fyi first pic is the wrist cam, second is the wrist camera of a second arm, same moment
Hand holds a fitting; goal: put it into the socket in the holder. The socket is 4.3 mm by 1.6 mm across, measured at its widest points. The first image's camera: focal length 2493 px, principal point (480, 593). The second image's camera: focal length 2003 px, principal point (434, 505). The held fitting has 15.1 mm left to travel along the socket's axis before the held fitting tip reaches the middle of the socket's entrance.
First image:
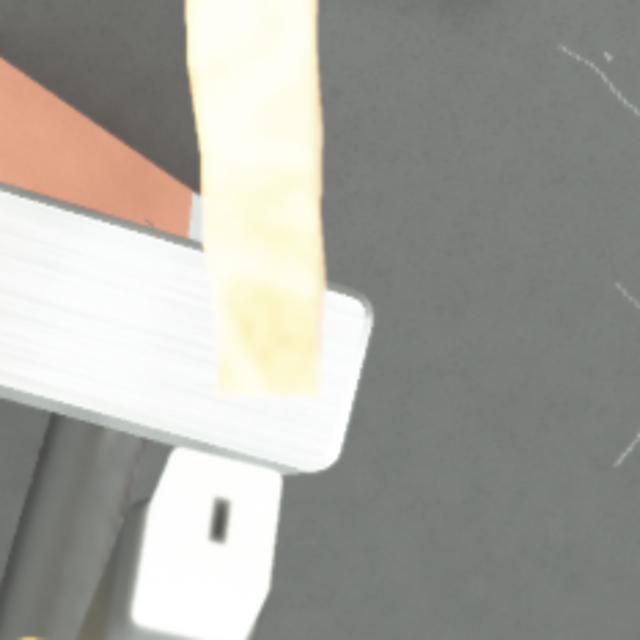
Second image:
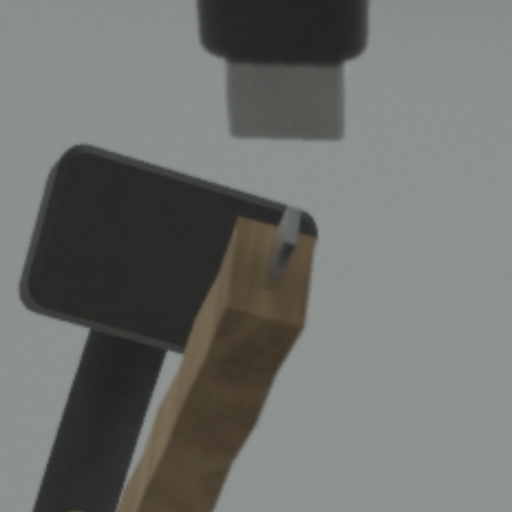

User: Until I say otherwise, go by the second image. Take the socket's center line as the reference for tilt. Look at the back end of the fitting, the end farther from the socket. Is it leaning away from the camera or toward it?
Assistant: Away
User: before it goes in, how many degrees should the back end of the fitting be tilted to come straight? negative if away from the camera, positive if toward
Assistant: +2°
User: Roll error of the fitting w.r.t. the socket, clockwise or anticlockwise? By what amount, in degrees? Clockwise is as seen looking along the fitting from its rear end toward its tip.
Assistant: anticlockwise, 3°
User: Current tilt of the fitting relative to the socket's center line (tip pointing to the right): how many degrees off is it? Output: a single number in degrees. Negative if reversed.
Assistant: +17
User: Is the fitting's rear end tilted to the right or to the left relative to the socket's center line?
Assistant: left
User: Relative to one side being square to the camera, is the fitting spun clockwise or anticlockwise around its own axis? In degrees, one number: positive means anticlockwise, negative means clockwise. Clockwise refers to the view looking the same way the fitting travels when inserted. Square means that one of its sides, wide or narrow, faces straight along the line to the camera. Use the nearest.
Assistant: -13
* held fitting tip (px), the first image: (275, 396)
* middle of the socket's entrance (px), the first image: (219, 520)
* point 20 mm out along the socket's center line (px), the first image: (296, 352)
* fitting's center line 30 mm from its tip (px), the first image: (257, 67)
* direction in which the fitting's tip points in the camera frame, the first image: [-0.04, 0.55, 0.83]
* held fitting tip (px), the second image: (292, 224)
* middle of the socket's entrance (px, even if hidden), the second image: (289, 83)
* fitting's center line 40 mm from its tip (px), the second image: (172, 487)
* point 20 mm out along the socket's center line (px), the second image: (294, 265)
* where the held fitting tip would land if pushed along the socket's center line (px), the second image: (288, 83)
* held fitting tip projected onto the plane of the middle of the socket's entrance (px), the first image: (218, 519)
